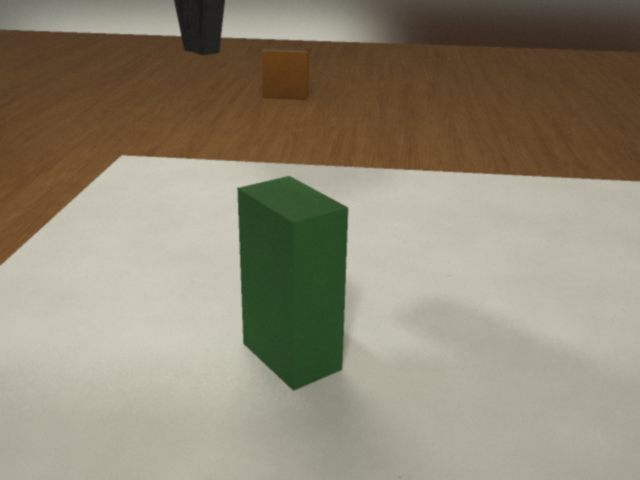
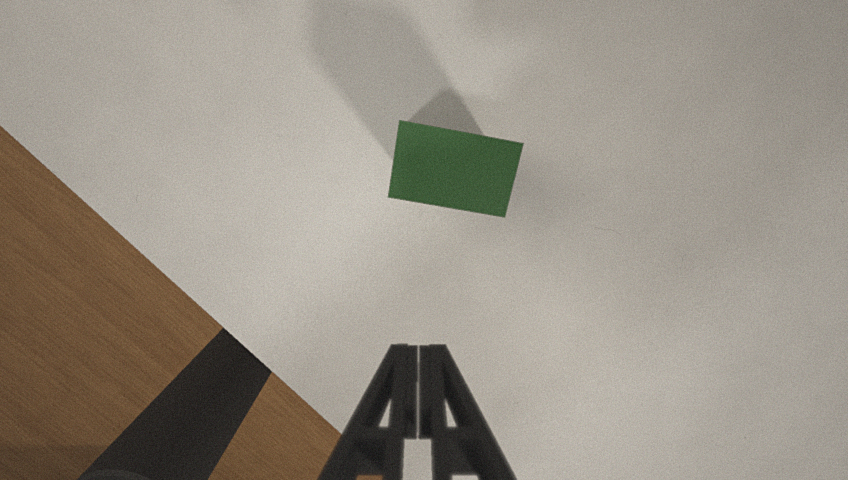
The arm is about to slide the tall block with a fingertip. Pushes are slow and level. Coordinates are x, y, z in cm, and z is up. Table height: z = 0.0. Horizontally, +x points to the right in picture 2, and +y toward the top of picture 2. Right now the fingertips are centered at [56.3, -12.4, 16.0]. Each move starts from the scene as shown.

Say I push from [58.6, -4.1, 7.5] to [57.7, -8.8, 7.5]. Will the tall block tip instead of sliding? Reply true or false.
true

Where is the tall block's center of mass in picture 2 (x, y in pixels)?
[446, 159]

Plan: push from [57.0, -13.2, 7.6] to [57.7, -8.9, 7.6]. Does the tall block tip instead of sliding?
Yes

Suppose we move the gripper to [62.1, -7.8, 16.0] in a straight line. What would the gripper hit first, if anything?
Nothing
